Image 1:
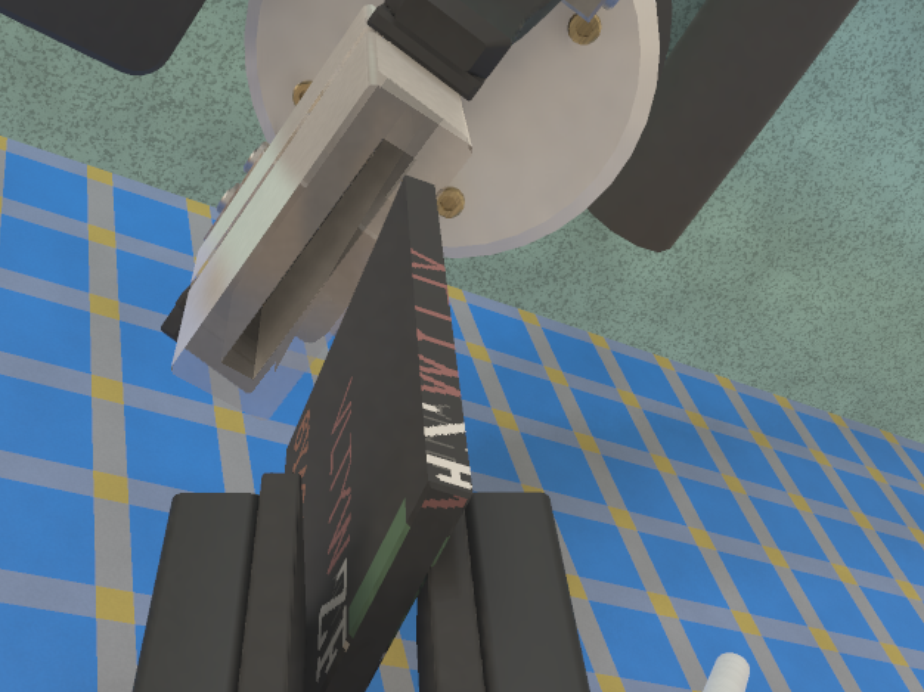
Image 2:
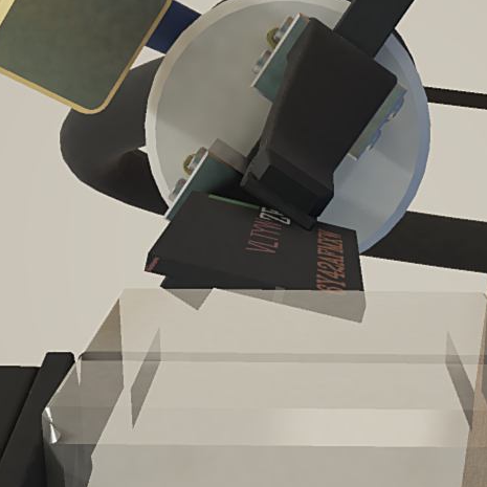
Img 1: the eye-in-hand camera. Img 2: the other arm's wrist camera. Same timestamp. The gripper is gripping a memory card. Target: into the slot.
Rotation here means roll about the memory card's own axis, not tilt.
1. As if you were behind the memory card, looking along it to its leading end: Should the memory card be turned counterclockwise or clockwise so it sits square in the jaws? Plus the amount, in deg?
counterclockwise, 21°
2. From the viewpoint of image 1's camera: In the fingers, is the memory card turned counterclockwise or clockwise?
clockwise
